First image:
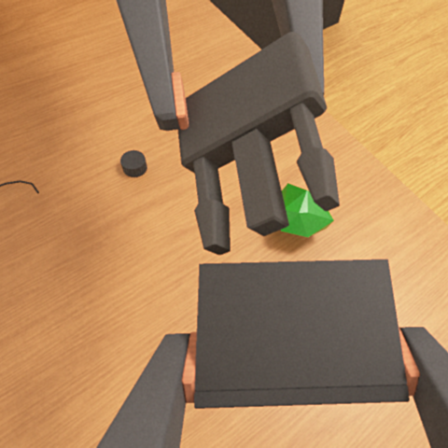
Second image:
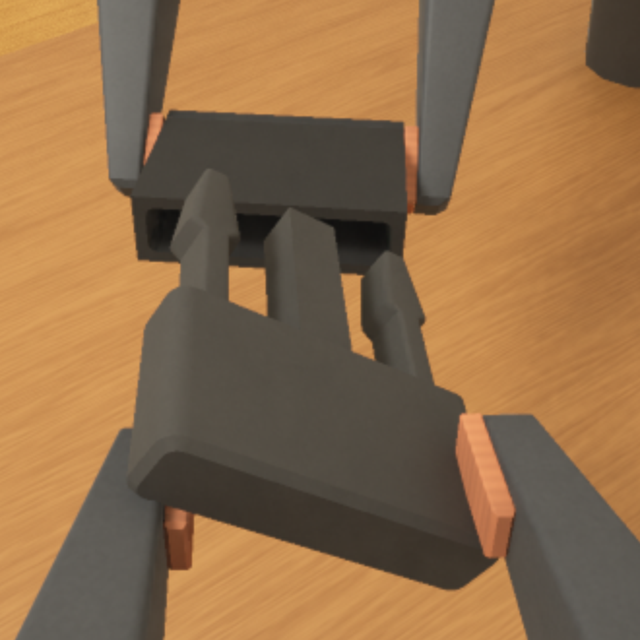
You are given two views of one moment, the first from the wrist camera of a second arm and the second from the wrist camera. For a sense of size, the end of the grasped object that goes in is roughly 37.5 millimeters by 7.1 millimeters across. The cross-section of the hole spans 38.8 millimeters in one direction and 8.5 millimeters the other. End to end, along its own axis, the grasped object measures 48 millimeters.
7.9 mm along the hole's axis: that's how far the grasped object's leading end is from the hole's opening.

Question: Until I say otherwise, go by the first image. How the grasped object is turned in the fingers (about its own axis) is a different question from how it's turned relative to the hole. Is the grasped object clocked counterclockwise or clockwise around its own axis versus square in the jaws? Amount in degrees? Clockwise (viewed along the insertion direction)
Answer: 31° clockwise

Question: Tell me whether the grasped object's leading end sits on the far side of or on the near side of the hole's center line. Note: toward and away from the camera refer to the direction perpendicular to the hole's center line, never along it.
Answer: near side

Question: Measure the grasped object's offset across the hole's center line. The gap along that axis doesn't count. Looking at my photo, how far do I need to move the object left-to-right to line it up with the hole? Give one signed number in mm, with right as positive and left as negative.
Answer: +5.1 mm

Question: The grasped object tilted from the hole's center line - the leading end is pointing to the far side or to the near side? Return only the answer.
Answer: near side

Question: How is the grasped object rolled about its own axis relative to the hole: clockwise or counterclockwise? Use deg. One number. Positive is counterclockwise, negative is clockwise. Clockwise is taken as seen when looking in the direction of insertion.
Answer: -31

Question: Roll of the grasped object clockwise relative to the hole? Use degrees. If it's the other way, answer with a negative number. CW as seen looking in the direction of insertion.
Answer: 31

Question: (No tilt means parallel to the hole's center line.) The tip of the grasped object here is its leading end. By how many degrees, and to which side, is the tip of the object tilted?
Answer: 9° to the right
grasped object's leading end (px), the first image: [268, 228]
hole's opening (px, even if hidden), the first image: [292, 269]
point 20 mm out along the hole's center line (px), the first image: [287, 194]
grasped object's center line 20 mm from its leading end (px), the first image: [254, 158]
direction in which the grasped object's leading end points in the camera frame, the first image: [0.17, 0.88, -0.43]
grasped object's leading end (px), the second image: [298, 232]
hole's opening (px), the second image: [267, 237]
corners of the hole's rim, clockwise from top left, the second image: [144, 207], [393, 222], [388, 266], [148, 251]
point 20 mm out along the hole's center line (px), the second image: [250, 321]
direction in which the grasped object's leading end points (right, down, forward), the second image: [-0.04, -0.61, 0.79]
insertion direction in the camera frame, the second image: [0.10, -0.56, 0.82]
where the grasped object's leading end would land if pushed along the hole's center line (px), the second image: [302, 202]
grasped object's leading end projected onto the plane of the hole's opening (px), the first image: [269, 260]

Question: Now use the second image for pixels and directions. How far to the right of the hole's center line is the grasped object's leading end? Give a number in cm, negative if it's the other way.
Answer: 0.45

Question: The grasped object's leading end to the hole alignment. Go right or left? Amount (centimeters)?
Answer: 0.45 cm left
